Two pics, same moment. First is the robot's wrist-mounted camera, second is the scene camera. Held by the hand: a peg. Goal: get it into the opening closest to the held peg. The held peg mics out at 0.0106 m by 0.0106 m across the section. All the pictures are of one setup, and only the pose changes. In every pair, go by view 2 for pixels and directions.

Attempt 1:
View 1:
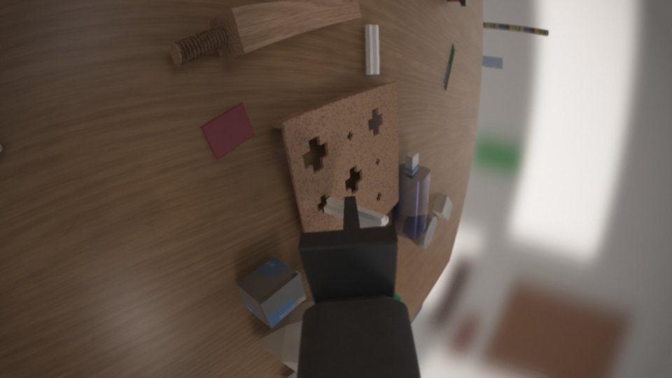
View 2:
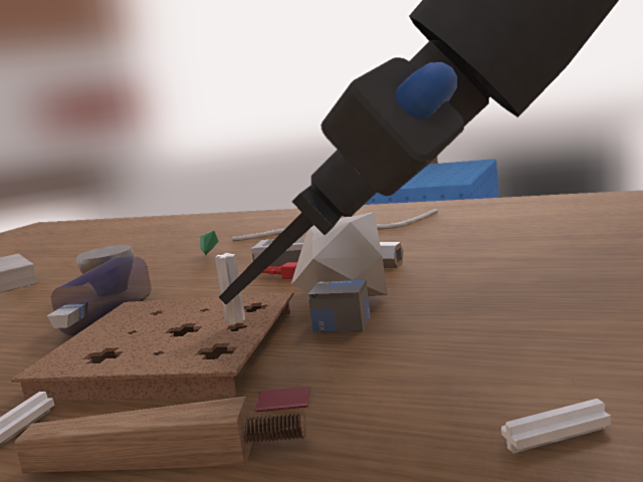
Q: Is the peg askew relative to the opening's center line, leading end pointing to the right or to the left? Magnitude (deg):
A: 0°

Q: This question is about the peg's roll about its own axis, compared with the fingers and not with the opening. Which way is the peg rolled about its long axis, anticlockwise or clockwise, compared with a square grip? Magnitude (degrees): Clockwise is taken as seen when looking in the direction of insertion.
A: 0°

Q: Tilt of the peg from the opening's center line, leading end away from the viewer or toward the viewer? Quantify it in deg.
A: 0°
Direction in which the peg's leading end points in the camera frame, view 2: [0.13, 0.97, 0.21]
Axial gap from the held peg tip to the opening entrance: 3.7 mm

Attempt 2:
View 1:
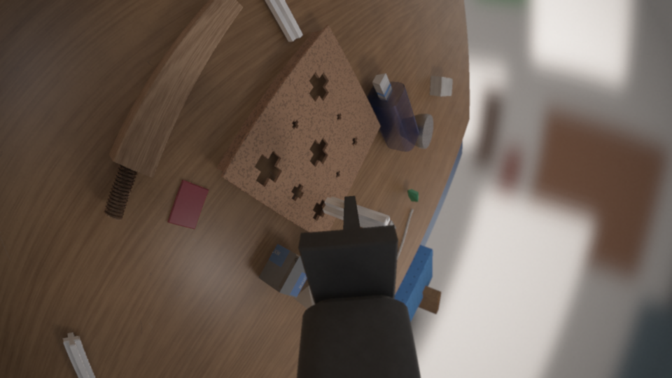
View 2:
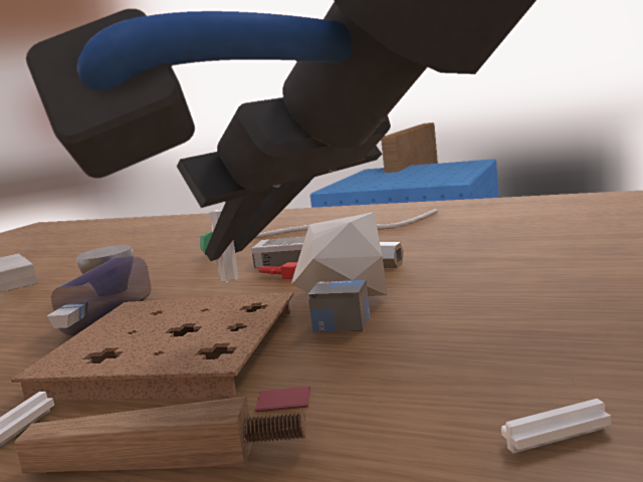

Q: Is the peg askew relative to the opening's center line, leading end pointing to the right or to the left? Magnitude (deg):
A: Left, 1°

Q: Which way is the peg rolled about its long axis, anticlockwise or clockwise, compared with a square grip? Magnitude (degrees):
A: Anticlockwise, 20°

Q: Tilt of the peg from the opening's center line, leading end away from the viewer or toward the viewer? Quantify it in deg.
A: Toward, 6°
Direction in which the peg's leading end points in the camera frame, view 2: [0.13, 0.99, 0.10]
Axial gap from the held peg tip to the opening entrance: 29.2 mm

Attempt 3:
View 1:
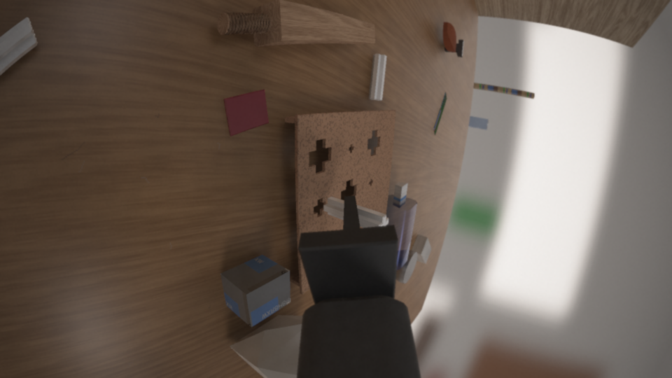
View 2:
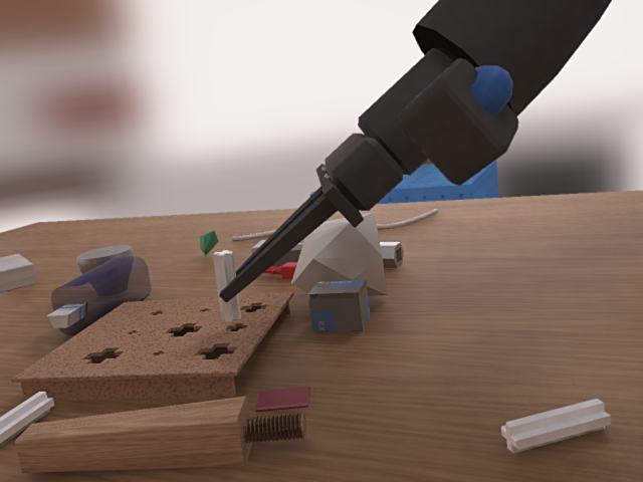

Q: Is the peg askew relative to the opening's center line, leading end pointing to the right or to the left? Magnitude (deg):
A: Left, 2°

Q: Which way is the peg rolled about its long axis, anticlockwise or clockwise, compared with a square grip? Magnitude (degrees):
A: Clockwise, 13°

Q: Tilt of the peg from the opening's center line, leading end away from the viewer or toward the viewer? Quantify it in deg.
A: Away, 1°
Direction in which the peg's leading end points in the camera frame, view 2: [0.09, 0.97, 0.22]
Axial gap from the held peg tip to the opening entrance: 6.1 mm
